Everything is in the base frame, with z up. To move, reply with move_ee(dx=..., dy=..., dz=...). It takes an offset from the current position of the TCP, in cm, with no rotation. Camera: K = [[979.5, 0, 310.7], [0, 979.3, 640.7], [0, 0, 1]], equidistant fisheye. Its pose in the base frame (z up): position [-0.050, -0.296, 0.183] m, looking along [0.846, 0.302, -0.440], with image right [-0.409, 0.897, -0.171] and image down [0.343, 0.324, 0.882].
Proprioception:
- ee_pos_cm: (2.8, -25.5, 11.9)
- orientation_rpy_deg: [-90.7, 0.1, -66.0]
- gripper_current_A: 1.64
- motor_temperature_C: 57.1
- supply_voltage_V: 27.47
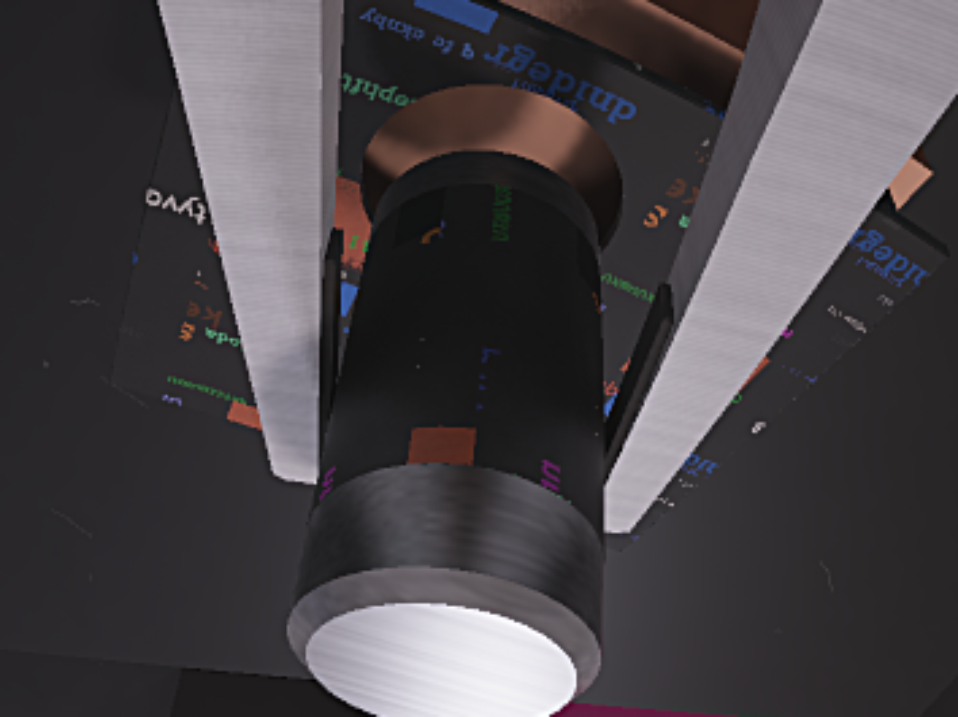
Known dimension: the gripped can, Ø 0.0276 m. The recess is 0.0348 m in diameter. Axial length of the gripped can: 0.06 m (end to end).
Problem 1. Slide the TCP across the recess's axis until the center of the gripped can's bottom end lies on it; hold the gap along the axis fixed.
move_ee(dx=0.1, dy=0.1, dz=0.0)

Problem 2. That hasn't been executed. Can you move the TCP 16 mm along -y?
move_ee(dx=0.0, dy=-1.6, dz=0.0)
